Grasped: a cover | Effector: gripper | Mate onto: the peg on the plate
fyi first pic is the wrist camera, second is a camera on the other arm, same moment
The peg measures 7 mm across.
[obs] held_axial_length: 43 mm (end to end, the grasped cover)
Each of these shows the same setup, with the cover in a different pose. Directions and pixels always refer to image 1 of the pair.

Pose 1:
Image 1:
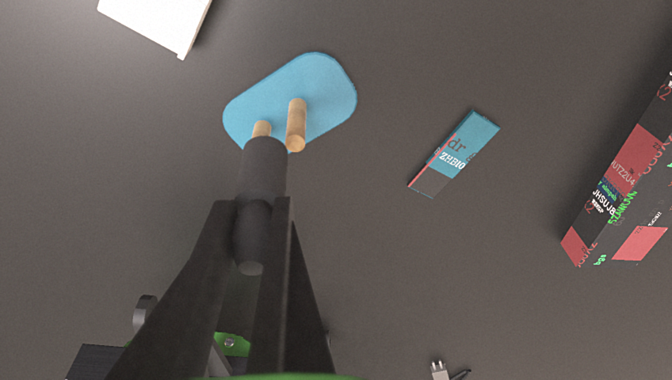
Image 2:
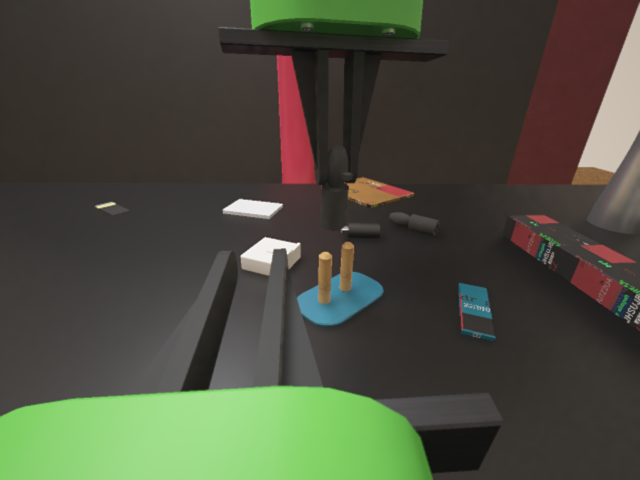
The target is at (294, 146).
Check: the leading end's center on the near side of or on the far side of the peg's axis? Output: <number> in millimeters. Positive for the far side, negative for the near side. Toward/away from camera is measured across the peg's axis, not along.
-2.7
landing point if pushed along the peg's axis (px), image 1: (268, 135)
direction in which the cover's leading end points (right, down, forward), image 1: [-0.05, -0.71, 0.70]

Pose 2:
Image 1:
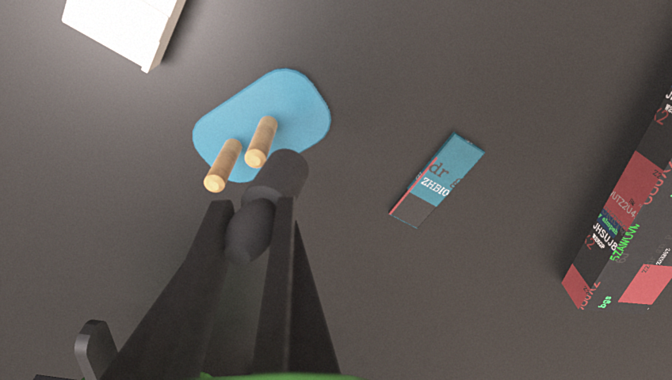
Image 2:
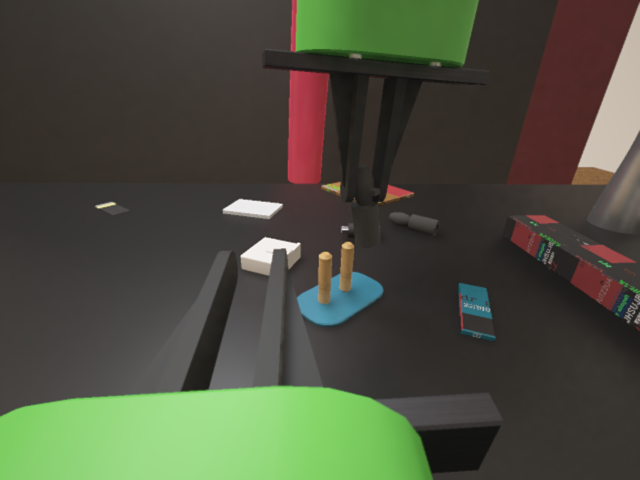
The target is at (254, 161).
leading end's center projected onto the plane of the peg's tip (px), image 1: (288, 165)
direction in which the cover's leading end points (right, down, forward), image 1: [0.17, -0.52, 0.84]

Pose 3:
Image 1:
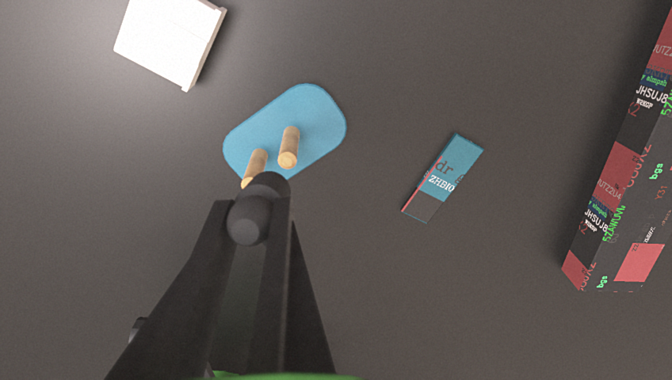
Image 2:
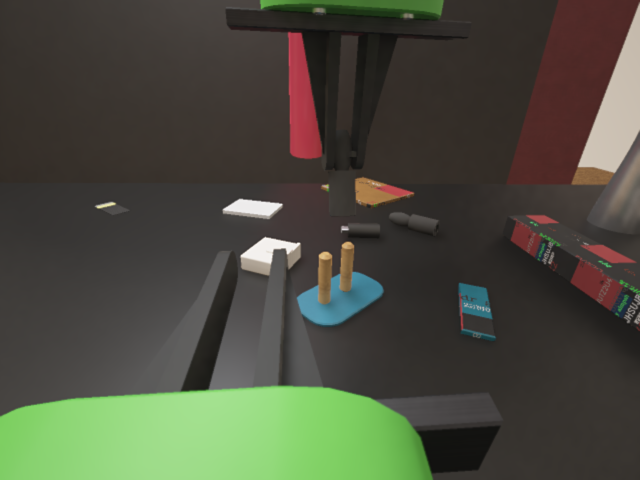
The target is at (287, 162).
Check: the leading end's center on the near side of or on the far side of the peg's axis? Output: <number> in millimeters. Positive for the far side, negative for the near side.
3.3
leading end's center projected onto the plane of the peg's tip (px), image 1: (274, 168)
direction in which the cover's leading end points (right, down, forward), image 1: [-0.04, -0.20, 0.98]
